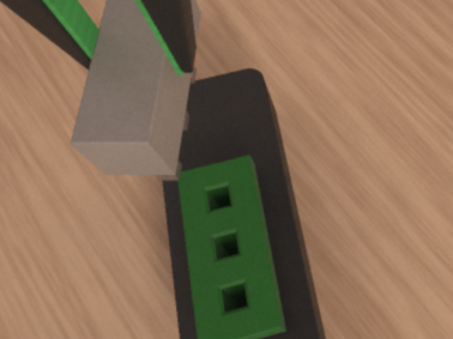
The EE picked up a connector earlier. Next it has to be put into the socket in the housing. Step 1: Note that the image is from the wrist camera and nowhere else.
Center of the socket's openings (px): [225, 245]
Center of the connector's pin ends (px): [180, 122]
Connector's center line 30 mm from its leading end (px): [132, 51]
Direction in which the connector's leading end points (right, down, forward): [0.00, 0.45, 0.89]
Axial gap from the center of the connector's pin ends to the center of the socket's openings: 16.3 mm
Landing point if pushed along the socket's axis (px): [200, 150]
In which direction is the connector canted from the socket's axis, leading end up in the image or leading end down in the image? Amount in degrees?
0°
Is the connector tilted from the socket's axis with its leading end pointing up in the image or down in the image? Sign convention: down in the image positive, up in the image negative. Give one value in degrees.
0
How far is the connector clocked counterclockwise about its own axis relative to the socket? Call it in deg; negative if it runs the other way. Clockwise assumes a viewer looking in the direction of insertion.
-15
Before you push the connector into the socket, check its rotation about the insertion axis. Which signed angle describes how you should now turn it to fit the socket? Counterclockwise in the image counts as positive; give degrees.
+15°
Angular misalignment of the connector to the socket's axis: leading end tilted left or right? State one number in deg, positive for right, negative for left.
-1
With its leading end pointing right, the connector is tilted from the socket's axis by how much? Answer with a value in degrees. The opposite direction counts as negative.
-1
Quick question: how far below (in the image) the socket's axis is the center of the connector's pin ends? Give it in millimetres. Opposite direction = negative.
-24.0
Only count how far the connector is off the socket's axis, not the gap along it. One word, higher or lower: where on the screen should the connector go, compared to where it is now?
lower
